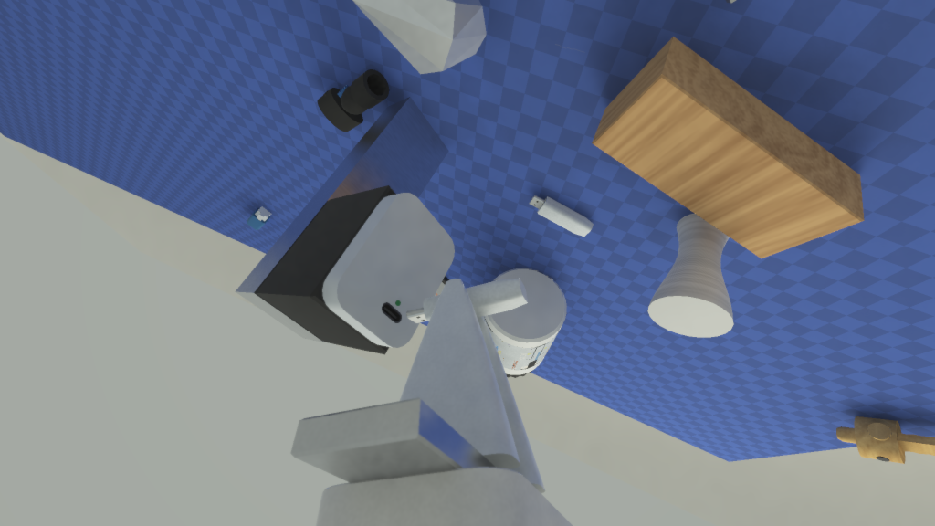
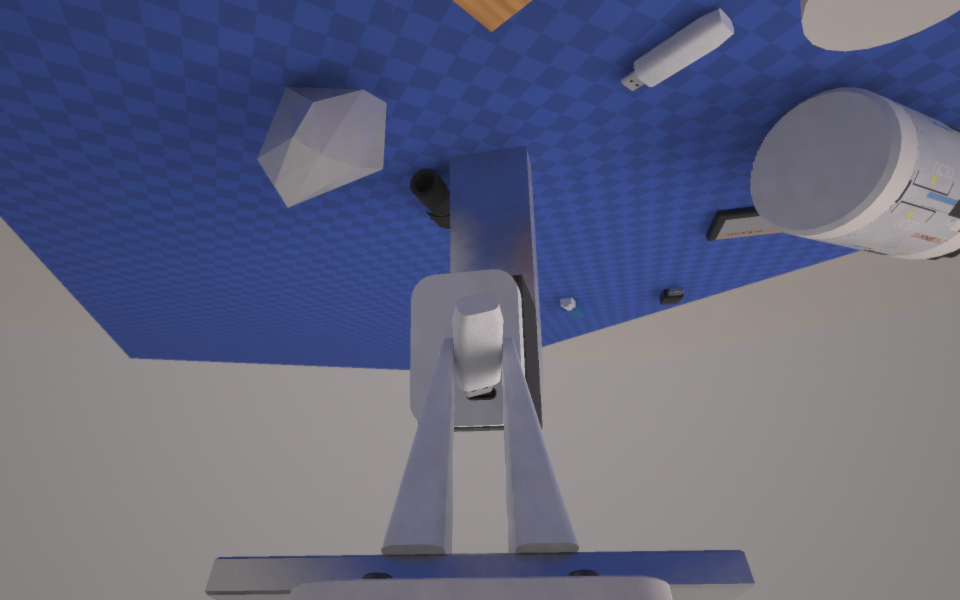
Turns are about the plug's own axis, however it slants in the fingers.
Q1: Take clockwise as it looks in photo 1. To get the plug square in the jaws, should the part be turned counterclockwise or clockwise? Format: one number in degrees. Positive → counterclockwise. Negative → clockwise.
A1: -16
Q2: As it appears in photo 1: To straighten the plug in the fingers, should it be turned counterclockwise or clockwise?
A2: clockwise
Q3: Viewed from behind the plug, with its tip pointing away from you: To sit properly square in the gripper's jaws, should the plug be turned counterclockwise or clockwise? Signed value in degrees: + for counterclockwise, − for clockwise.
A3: -16
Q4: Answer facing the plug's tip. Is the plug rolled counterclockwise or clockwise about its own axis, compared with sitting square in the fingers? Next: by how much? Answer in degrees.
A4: clockwise, 16°
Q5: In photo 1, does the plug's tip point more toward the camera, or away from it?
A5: away
